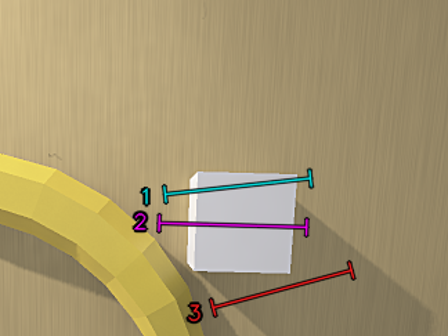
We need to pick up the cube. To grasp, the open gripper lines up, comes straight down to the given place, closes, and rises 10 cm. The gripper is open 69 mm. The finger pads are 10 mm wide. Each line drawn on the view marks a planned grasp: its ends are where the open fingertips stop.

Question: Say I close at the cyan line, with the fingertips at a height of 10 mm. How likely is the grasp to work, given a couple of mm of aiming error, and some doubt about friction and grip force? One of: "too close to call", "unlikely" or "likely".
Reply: likely
